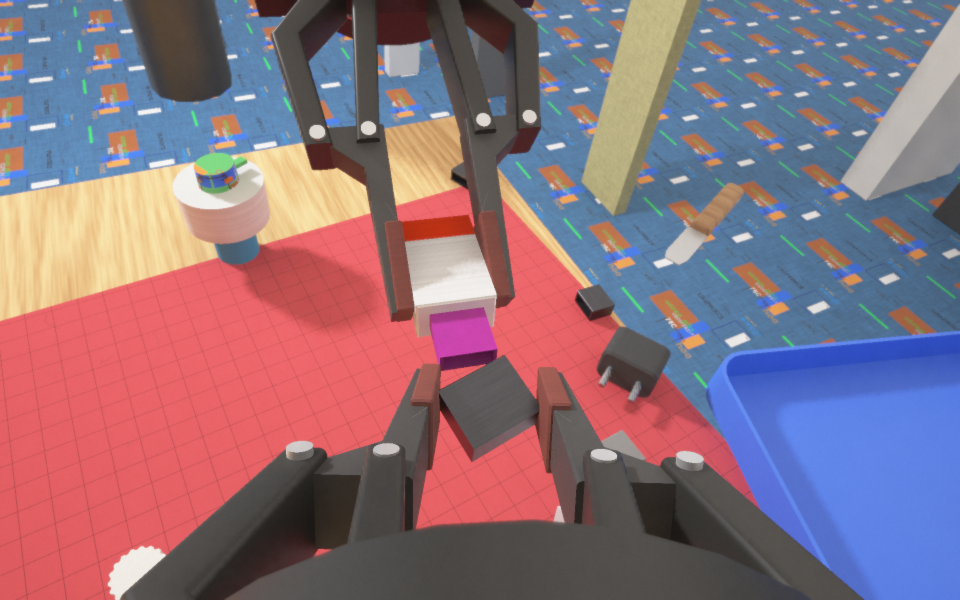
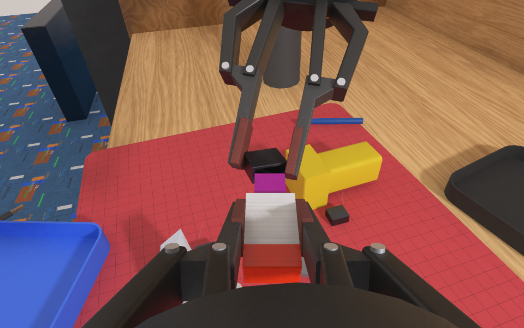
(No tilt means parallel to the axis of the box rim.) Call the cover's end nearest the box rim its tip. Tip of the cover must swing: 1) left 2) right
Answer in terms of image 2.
1
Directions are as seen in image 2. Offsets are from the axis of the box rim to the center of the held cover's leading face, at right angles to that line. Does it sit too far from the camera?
Yes.
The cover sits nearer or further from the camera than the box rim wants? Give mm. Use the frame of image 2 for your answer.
Further, 2.0 mm.
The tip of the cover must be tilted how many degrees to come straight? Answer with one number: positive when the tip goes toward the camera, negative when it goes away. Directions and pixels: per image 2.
-12°
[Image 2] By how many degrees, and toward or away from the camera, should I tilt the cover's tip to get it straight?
12 degrees, away from the camera.
